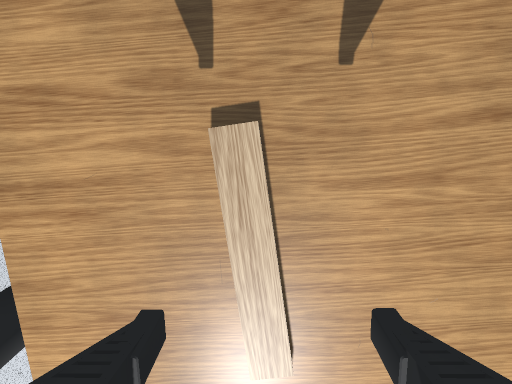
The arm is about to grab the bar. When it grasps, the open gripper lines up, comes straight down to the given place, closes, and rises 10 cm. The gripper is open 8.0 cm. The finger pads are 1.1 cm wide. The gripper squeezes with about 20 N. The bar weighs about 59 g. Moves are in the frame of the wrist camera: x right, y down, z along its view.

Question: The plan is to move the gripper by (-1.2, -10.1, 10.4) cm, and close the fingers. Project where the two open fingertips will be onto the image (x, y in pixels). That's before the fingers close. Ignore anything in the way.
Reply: (189, 123) and (301, 121)

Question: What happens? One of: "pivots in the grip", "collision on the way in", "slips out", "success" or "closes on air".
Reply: success

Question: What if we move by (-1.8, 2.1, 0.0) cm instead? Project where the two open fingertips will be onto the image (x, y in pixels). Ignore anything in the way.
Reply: (120, 376) and (324, 377)
